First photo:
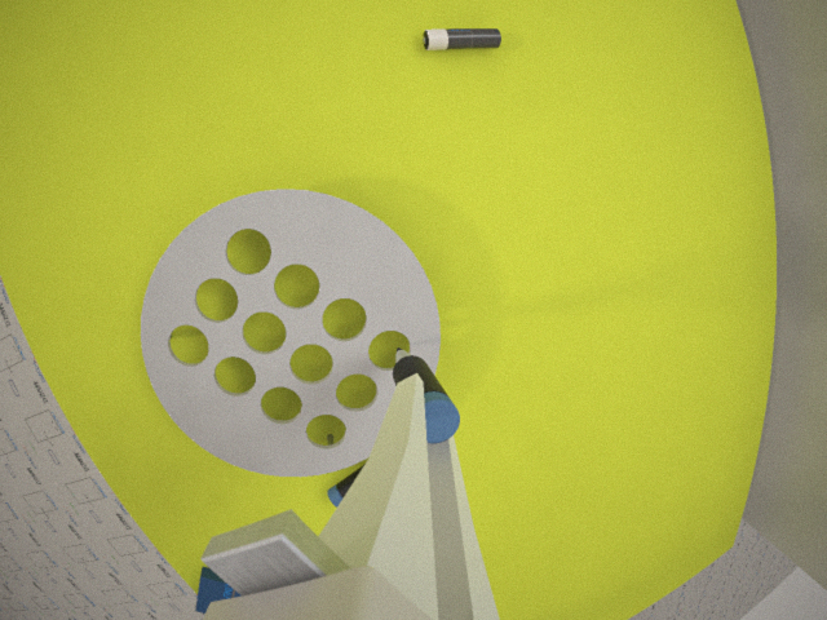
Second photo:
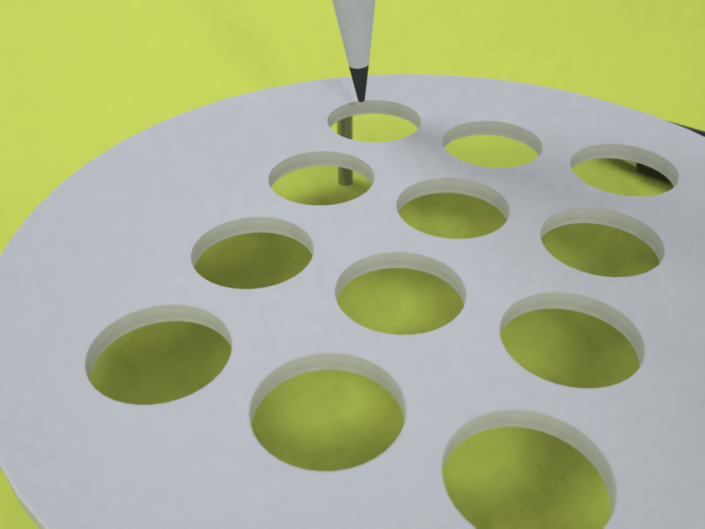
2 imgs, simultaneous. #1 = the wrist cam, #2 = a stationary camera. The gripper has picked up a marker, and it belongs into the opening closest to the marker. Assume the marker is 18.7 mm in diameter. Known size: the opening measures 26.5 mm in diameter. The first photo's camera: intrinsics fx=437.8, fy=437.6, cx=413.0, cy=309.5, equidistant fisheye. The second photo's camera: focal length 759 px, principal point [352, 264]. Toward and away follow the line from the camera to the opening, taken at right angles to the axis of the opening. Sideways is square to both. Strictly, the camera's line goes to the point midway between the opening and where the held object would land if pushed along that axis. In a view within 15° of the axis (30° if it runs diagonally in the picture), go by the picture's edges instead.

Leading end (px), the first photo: [398, 349]
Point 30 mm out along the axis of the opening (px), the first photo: [399, 370]
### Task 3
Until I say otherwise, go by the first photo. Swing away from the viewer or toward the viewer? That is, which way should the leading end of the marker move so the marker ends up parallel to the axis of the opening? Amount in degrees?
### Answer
Toward, 5.4°
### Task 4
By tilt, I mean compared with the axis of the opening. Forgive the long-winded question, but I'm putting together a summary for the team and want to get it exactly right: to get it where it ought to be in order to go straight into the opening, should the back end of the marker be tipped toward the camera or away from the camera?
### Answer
Away
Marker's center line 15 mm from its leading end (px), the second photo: [357, 50]
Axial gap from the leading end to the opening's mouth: 4 mm
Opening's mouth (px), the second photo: [374, 120]
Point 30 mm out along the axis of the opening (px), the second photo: [375, 14]
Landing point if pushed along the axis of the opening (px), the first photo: [397, 346]
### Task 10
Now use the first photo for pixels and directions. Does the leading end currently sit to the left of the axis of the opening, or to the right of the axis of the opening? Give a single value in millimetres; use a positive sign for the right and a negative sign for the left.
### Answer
5
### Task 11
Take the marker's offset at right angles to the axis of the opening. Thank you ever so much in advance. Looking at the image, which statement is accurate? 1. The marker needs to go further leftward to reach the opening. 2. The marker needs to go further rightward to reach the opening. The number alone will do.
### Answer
1
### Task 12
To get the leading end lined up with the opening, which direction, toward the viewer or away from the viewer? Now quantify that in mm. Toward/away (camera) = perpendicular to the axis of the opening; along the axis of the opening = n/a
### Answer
Away, 1 mm
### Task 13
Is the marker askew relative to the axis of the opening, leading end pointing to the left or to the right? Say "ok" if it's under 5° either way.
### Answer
ok
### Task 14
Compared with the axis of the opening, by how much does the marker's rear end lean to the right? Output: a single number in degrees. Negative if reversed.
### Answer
-0.3
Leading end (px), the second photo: [361, 100]
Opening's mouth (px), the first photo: [390, 351]
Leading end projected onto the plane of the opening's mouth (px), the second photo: [361, 114]
